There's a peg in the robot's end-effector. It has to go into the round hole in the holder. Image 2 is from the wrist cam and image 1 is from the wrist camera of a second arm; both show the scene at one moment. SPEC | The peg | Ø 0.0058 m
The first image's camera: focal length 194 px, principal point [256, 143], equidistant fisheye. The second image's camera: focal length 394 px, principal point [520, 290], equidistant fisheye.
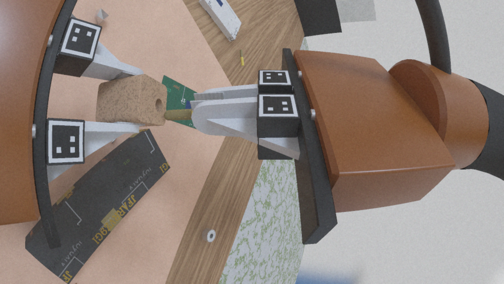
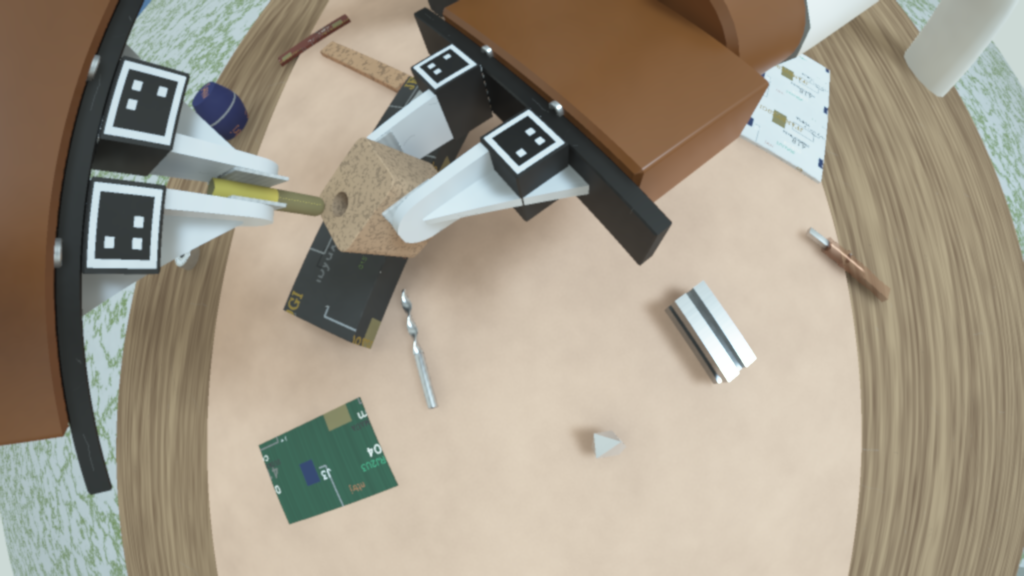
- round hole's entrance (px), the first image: [159, 105]
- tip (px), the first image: [164, 115]
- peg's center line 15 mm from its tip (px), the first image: [188, 114]
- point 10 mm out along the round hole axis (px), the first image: [175, 104]
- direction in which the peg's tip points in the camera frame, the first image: [-1.00, 0.00, 0.04]
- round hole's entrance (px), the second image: [339, 204]
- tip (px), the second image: [322, 207]
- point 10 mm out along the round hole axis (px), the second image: [312, 198]
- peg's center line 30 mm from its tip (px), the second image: [233, 192]
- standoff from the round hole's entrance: 1 mm
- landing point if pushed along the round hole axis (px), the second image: [324, 208]
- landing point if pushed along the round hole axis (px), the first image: [163, 115]

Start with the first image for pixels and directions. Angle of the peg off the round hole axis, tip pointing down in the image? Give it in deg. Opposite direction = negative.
0.0

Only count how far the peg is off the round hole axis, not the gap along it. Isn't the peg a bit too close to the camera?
No

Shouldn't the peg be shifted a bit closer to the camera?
Yes
